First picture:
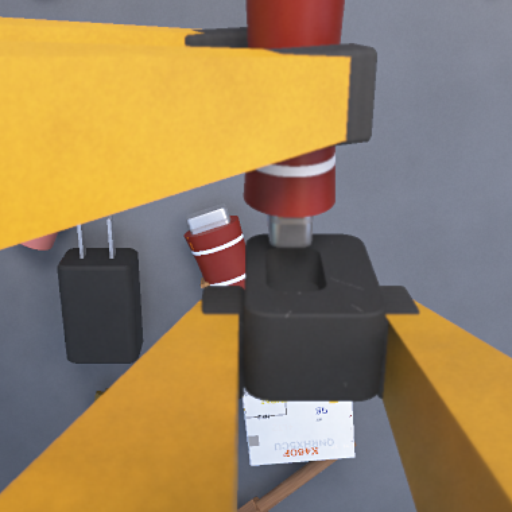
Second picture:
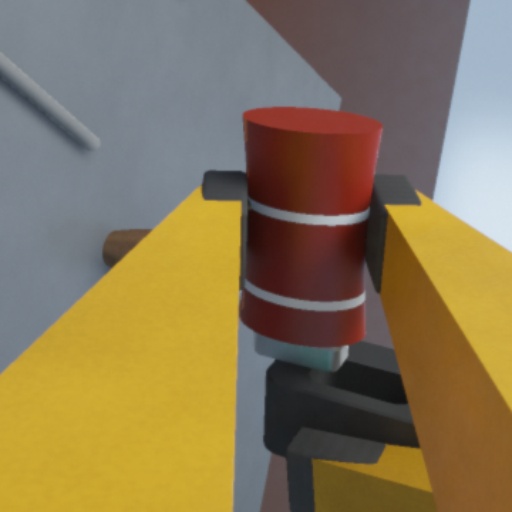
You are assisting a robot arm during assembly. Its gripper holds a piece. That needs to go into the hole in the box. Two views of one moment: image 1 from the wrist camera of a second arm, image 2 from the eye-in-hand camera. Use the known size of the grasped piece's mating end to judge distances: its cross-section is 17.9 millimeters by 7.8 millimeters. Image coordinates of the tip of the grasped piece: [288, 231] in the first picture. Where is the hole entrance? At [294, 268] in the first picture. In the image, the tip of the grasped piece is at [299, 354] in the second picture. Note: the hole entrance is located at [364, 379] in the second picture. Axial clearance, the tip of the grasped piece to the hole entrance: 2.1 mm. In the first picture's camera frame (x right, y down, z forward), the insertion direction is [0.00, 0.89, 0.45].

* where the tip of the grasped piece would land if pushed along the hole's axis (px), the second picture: [299, 363]
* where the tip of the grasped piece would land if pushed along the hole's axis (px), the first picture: [287, 241]

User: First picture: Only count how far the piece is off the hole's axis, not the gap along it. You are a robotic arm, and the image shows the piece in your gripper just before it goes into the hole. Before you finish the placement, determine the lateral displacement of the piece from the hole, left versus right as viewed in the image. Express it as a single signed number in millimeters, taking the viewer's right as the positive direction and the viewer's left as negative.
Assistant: -1 mm

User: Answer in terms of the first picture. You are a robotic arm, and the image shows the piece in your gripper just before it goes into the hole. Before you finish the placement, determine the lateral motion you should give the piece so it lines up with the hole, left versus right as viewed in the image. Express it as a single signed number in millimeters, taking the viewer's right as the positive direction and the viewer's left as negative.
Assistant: +1 mm

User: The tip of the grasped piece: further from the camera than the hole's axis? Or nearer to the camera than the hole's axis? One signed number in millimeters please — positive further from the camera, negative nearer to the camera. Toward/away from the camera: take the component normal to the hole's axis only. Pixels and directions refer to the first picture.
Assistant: 13

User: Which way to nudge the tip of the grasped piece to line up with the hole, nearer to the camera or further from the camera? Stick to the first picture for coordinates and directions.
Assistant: nearer
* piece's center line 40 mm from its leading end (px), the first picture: [294, 6]
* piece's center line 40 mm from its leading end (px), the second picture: [309, 154]
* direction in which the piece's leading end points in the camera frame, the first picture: [0.00, 0.90, 0.45]

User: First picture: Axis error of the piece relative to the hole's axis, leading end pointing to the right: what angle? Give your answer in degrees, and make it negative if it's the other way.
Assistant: 0
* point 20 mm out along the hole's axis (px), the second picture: [373, 283]
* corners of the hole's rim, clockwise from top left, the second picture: [323, 354], [424, 380], [409, 408], [304, 378]

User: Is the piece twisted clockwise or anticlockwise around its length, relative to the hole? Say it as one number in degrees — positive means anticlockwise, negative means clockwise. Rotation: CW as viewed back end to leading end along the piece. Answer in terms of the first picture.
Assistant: 1

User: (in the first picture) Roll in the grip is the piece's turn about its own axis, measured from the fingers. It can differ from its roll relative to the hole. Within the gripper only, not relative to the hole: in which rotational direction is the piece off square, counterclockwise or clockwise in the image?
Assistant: Clockwise
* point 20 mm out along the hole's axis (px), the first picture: [297, 156]
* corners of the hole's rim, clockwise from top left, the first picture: [264, 247], [318, 247], [328, 291], [266, 291]

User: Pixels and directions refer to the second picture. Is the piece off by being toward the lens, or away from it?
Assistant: Away from the lens, 4 mm.

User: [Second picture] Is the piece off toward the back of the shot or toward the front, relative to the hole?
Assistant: Toward the back

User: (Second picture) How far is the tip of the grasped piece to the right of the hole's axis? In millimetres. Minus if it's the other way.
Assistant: -13

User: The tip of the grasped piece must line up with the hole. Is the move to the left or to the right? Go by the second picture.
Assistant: right
